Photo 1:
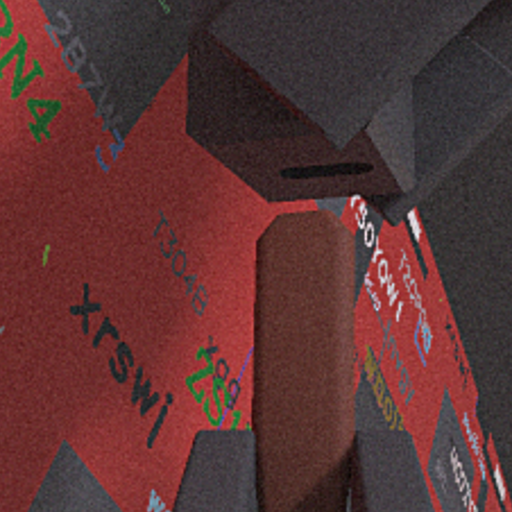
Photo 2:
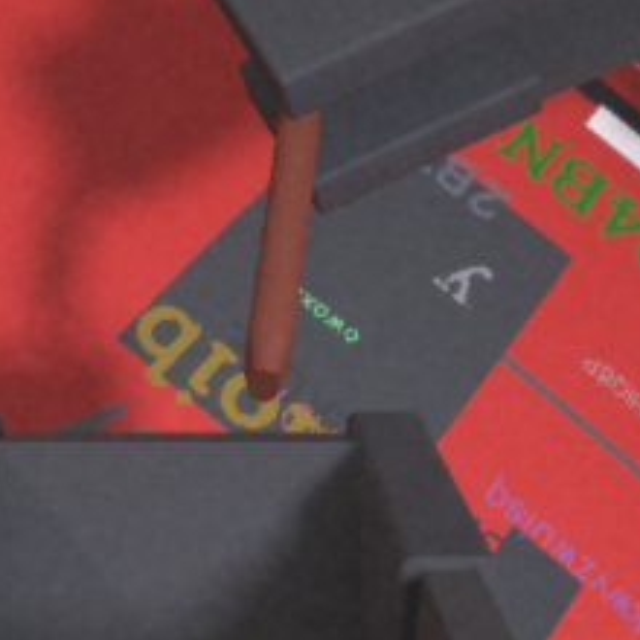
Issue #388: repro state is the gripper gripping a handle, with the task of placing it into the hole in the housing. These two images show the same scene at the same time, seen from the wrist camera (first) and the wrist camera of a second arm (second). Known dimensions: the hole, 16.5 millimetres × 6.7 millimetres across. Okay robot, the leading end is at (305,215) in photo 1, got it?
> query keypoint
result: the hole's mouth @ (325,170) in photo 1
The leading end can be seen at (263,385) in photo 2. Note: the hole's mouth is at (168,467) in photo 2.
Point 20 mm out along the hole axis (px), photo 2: (169,315)
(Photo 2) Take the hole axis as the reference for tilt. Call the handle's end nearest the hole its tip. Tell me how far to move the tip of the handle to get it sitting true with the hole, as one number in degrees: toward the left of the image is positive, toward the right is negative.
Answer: -9°
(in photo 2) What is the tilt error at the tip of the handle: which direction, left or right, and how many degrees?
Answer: Left, 9°
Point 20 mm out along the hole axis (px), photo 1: (327,286)
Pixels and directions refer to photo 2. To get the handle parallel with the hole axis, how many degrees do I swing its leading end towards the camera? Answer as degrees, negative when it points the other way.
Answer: 1
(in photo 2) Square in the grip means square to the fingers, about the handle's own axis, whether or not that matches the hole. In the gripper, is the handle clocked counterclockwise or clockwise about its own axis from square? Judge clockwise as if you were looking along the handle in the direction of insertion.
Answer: Counterclockwise
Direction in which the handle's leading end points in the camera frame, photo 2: [-0.16, 0.92, -0.36]
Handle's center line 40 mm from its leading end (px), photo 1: (302,472)
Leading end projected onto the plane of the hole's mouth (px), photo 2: (266,469)
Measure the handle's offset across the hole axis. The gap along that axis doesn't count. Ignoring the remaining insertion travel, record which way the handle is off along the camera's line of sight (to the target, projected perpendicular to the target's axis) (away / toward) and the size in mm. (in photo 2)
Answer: Away, 1.1 mm
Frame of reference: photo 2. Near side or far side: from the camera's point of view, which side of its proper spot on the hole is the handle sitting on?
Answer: Far side
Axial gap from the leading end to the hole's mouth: 10.8 mm
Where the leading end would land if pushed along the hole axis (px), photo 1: (304,150)
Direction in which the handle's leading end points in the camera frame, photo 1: [0.01, -0.98, 0.18]
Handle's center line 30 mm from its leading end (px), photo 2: (291,180)
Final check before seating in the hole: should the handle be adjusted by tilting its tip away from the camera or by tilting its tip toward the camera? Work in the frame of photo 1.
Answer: It should be adjusted by tilting its tip 9° toward the camera.
